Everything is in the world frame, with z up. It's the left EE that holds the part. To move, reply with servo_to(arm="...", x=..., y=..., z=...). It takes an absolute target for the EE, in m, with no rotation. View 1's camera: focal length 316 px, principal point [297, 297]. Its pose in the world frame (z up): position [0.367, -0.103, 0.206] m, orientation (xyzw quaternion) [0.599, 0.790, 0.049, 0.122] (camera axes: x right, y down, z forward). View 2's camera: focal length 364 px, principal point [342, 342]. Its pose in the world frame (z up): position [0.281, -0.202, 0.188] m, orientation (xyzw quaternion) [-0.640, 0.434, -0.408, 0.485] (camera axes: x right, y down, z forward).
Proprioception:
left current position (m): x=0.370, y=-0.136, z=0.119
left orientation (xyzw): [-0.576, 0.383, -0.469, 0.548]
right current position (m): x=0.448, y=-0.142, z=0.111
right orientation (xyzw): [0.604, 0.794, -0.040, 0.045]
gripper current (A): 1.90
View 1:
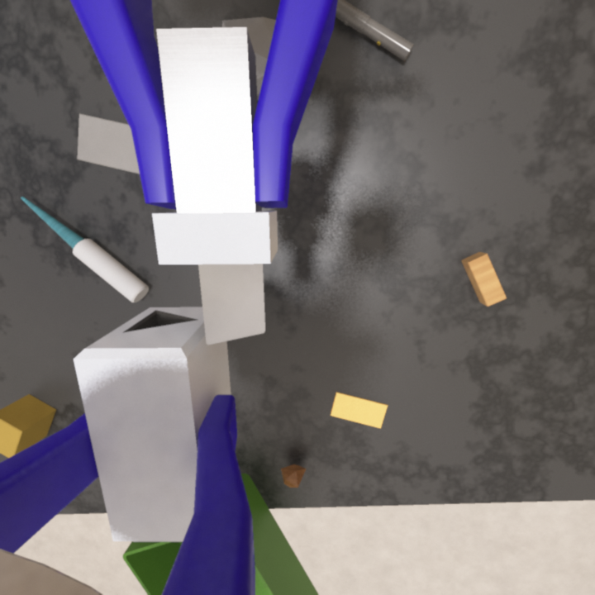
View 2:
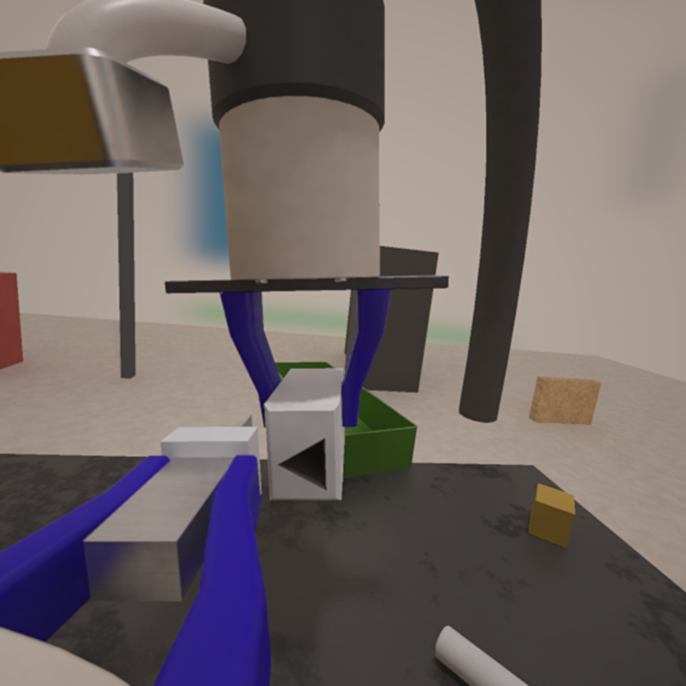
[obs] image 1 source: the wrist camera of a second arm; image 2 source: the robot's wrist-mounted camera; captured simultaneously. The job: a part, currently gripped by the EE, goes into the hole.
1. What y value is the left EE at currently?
-0.136

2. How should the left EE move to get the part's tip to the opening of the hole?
servo_to(arm="left", x=0.378, y=-0.165, z=0.109)
